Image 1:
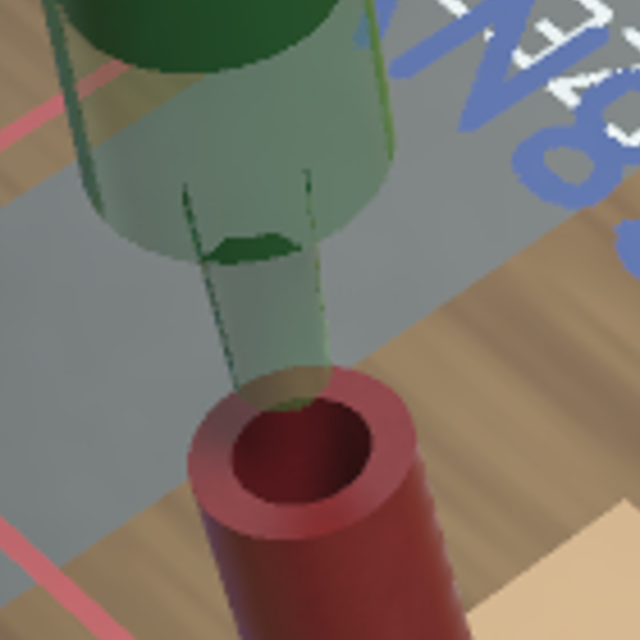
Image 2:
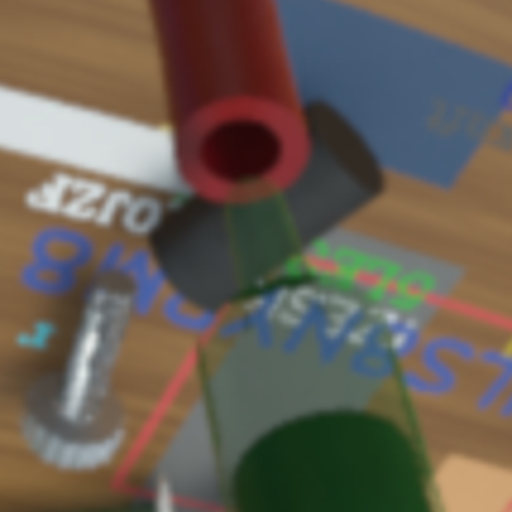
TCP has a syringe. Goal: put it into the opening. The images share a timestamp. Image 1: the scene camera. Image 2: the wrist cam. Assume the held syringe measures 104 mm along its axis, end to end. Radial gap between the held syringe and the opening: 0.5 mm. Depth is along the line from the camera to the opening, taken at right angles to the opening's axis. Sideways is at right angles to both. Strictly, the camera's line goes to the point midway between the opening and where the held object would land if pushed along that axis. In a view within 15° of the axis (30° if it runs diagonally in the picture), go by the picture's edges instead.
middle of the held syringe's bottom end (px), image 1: [281, 374]
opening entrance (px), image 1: [301, 451]
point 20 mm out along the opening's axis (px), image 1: [224, 188]
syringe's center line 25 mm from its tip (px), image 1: [215, 30]
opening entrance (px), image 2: [240, 151]
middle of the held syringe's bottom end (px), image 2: [252, 201]
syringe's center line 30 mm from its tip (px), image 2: [327, 484]
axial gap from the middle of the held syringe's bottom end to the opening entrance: 6.3 mm
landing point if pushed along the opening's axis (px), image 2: [243, 152]
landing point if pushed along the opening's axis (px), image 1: [305, 454]
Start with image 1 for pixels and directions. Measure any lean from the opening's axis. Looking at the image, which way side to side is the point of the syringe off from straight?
Left
